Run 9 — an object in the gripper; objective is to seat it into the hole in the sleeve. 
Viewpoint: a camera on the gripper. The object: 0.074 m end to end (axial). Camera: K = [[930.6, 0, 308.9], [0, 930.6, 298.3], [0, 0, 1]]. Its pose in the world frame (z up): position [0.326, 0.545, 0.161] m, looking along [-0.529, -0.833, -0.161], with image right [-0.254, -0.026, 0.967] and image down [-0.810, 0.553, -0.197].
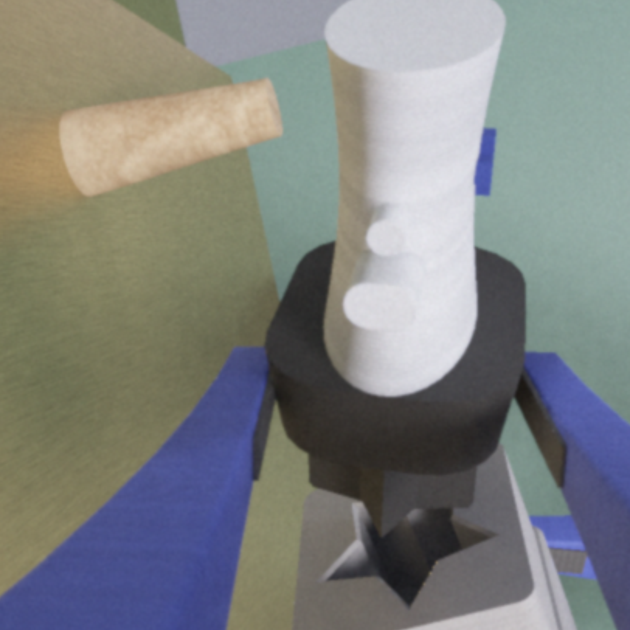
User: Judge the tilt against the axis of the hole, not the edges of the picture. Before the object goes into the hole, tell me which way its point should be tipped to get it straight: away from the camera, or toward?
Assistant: Toward
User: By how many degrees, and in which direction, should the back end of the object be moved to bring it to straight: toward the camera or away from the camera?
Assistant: 9.3°, away from the camera
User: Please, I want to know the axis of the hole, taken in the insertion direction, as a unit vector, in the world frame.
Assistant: [-0.98, 0.13, 0.12]
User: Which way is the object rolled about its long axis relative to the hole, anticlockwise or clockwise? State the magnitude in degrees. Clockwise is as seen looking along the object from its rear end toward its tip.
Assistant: 9.3 deg clockwise
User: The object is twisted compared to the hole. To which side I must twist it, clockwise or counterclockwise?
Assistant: Counterclockwise
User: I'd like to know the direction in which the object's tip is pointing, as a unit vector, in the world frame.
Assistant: [-0.97, 0.06, -0.25]
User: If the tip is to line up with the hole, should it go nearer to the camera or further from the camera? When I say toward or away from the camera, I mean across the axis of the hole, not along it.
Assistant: nearer
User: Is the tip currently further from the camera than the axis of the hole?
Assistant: yes
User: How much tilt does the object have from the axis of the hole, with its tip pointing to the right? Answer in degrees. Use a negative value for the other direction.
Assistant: -19.5
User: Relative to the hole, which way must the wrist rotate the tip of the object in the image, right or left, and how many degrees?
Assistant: Right, 19.5 degrees
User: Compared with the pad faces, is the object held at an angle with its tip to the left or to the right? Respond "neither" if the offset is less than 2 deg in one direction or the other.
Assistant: neither
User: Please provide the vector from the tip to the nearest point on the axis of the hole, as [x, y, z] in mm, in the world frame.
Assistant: [0.8, 6.1, -0.4]
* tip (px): [392, 480]
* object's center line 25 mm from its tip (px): [399, 353]
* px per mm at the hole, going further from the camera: 4.0
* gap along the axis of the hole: 6.9 mm
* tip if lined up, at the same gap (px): [390, 505]
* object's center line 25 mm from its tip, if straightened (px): [339, 354]
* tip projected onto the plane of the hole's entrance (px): [406, 512]
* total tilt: 21.5 deg
